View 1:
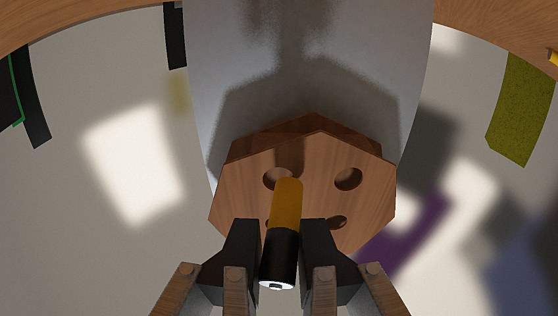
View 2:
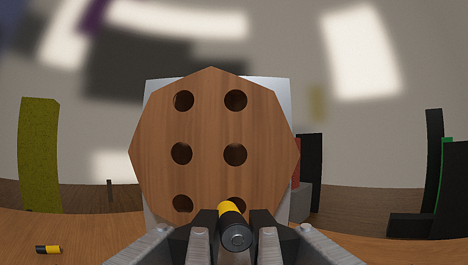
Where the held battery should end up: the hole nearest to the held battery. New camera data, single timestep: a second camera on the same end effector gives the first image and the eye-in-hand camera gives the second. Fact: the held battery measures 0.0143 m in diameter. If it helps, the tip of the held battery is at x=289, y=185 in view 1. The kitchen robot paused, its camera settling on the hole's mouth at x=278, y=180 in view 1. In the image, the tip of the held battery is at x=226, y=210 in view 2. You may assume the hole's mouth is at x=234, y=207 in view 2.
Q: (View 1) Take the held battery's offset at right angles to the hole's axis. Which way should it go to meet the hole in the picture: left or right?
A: Left
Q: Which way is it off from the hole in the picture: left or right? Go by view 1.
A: Right
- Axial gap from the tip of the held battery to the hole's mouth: 4.8 mm
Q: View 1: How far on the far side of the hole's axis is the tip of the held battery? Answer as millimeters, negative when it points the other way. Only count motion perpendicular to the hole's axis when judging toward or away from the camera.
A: -0.1
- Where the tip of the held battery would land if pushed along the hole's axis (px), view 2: x=227, y=207
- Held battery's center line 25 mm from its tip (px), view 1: x=283, y=229
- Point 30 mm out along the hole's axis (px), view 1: x=278, y=226
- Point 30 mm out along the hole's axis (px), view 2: x=235, y=226
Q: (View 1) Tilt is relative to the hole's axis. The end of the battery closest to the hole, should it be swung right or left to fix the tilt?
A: It should be swung left.
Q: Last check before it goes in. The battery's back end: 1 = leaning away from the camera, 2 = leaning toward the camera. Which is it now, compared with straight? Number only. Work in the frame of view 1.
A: 1
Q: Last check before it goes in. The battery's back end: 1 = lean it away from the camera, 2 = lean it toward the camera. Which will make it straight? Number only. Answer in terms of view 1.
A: 2
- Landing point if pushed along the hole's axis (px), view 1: x=288, y=179
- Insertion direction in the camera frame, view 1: [0.00, -0.57, 0.82]
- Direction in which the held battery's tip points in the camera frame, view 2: [-0.13, 0.20, 0.97]
